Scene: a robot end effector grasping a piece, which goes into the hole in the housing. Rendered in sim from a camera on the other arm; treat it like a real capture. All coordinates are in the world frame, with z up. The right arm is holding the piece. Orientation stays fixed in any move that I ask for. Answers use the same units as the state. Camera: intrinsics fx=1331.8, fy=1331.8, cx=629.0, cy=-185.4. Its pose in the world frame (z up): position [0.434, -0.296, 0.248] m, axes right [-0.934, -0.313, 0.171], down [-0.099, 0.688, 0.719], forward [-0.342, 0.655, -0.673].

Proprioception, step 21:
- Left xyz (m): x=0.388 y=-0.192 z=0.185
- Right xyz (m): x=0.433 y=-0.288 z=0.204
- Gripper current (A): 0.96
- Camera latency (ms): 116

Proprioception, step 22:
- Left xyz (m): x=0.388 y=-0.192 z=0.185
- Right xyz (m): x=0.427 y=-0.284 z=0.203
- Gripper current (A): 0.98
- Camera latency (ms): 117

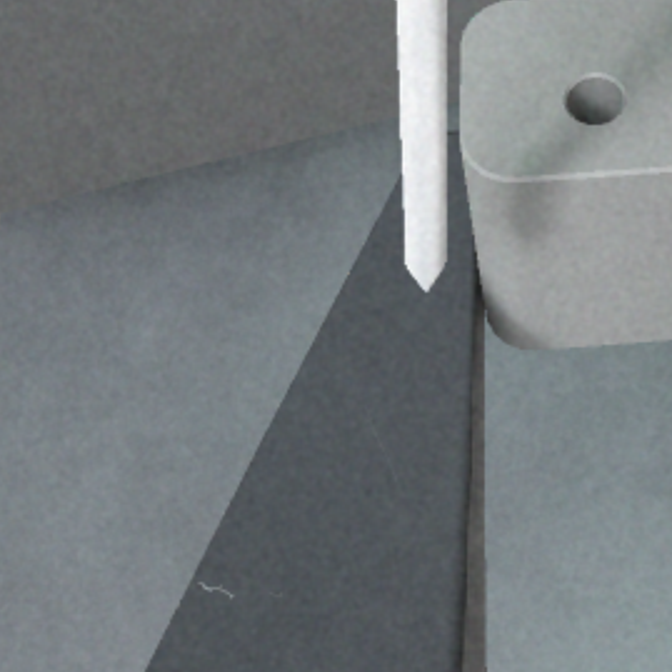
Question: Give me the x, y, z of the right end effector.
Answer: x=0.427 y=-0.284 z=0.203

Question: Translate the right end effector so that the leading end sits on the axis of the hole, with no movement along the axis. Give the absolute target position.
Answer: x=0.414 y=-0.287 z=0.189

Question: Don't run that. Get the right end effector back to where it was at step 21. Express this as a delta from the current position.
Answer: x=0.006 y=-0.004 z=0.001
